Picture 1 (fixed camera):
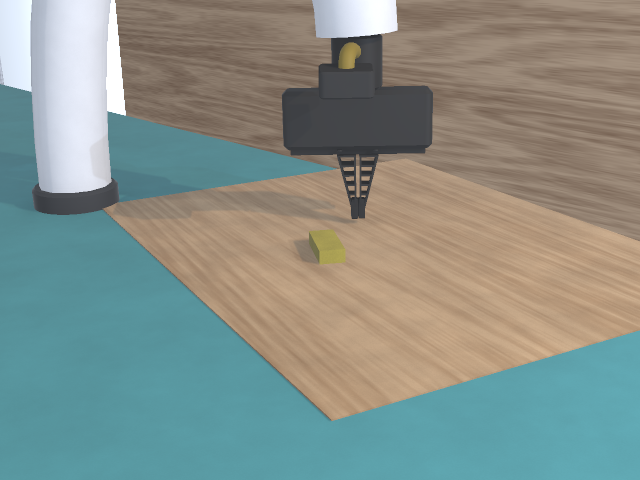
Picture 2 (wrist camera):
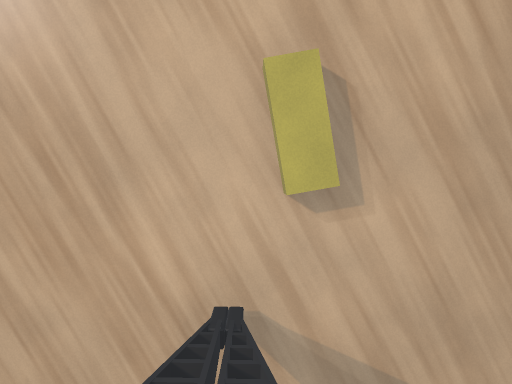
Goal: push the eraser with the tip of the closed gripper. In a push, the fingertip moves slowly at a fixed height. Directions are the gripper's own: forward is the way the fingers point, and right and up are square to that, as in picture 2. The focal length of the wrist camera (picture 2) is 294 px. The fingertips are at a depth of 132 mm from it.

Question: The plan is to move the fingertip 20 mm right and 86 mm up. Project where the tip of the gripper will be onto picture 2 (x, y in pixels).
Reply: (277, 121)

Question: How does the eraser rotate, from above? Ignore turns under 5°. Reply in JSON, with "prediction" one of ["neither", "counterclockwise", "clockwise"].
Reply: {"prediction": "neither"}
